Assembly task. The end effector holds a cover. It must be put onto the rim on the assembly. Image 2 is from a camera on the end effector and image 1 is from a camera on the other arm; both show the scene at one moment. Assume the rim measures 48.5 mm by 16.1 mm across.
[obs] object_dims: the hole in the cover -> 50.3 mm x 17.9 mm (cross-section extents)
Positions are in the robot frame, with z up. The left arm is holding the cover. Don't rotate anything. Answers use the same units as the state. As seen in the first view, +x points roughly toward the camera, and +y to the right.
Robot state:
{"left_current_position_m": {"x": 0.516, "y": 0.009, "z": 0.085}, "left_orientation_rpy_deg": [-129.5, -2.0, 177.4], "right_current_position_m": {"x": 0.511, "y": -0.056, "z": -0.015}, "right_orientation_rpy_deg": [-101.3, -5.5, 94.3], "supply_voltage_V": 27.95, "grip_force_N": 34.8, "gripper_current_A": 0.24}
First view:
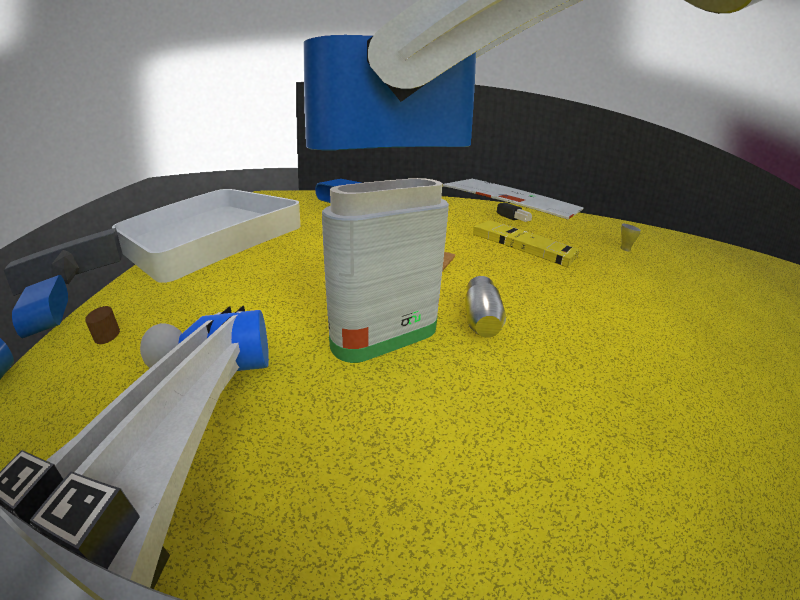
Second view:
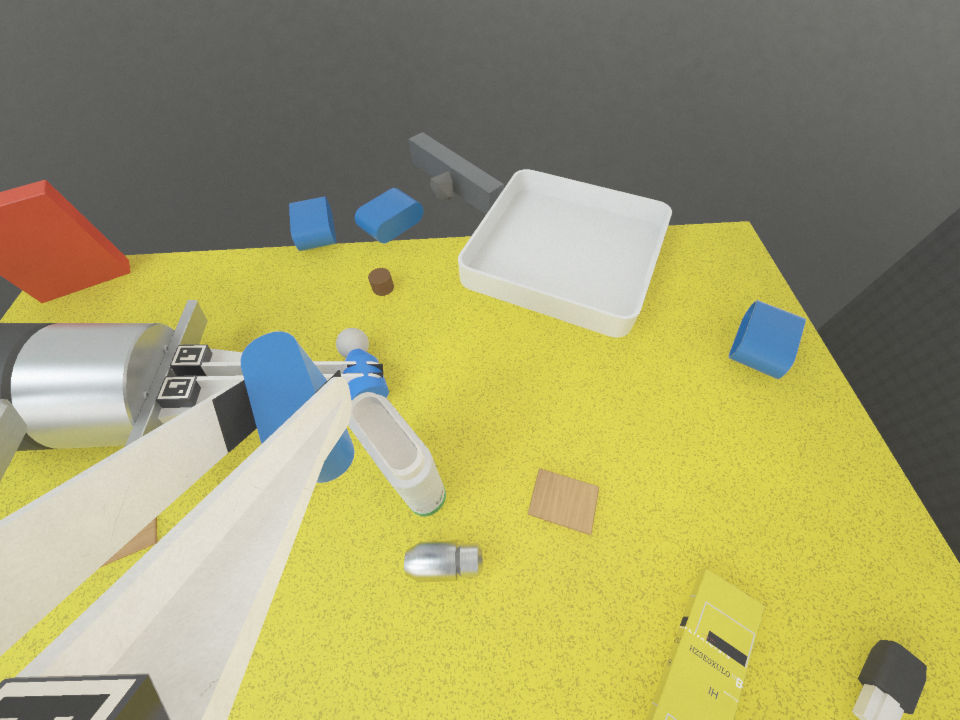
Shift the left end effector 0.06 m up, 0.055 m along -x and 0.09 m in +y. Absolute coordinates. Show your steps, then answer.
Now at {"x": 0.516, "y": 0.009, "z": 0.085}
Move by {"x": -0.055, "y": 0.090, "z": 0.060}
x: 0.516 - 0.055 = 0.461
y: 0.009 + 0.090 = 0.099
z: 0.085 + 0.060 = 0.145
Final answer: {"x": 0.461, "y": 0.099, "z": 0.145}
